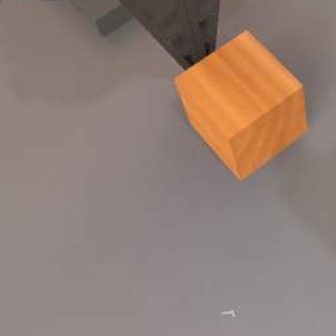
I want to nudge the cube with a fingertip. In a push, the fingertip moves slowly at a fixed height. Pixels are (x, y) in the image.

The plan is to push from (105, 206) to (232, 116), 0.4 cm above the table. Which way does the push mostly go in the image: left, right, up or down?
right

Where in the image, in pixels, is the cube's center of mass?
(243, 106)

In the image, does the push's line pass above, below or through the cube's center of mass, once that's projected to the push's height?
Above it

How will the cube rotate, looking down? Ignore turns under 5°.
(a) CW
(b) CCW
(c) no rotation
a
